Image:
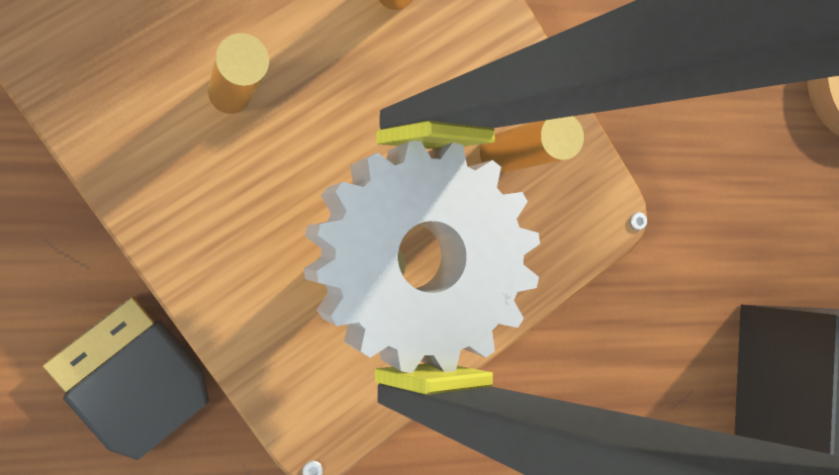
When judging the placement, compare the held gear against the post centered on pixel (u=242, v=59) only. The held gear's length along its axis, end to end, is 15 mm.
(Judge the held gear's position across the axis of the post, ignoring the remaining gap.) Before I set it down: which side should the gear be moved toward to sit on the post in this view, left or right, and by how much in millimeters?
Left, 30.9 millimeters

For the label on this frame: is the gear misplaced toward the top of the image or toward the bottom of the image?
Bottom
